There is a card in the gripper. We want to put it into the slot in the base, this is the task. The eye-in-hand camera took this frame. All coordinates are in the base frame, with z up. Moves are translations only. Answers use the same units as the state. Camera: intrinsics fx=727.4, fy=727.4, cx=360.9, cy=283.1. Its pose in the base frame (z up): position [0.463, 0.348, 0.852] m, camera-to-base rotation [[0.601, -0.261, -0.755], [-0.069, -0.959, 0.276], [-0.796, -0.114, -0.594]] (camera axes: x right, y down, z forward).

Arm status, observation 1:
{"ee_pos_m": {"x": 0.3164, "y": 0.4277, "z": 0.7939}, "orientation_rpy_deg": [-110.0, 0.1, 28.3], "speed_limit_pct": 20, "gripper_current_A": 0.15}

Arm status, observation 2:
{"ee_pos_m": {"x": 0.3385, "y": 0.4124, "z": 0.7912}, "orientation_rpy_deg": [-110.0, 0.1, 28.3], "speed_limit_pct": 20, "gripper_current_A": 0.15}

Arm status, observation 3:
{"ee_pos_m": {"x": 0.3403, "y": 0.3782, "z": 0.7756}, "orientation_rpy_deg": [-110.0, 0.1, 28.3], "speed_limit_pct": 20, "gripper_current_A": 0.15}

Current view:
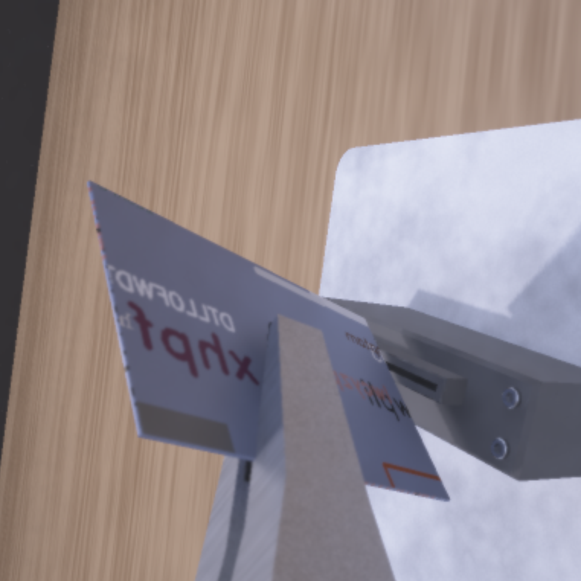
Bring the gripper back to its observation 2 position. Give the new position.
{"x": 0.3385, "y": 0.4124, "z": 0.7912}

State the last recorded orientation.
[-110.0, 0.1, 28.3]

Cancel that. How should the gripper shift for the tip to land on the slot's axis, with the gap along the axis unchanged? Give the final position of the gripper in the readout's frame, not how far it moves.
{"x": 0.3265, "y": 0.3921, "z": 0.7756}
